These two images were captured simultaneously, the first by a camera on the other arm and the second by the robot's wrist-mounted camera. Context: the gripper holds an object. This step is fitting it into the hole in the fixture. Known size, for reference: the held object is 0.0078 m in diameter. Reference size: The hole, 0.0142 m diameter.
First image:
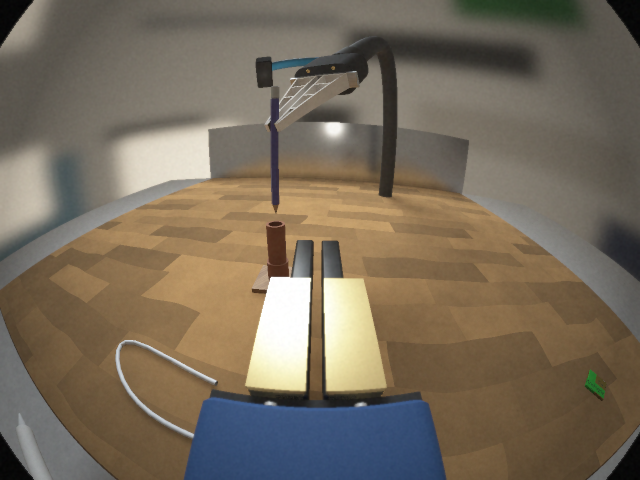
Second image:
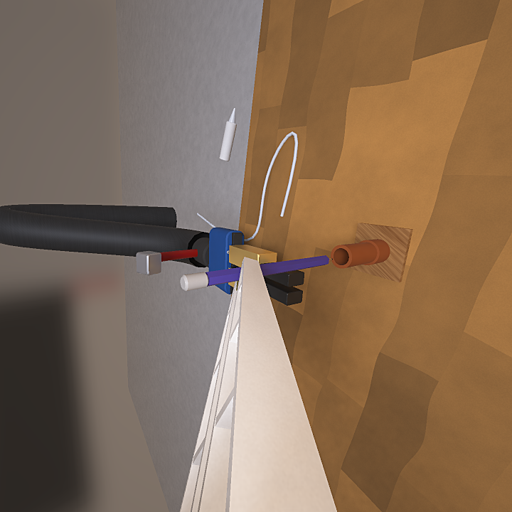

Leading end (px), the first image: (275, 213)
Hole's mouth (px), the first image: (275, 223)
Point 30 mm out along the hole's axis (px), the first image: (274, 194)
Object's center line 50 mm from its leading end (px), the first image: (274, 162)
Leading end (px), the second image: (332, 259)
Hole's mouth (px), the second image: (341, 256)
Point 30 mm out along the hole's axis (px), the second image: (318, 260)
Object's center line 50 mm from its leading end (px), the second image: (288, 266)
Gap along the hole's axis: 11 mm
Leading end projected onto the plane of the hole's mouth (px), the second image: (340, 257)
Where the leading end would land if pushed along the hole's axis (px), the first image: (276, 224)
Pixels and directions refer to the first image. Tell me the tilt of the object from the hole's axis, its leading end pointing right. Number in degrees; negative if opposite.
0
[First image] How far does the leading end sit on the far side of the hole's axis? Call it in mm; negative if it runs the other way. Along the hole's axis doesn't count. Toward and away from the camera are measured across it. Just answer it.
-1
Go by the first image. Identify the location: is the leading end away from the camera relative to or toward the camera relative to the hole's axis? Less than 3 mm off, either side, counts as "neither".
neither
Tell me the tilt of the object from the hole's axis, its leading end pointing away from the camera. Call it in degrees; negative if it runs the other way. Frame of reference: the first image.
0
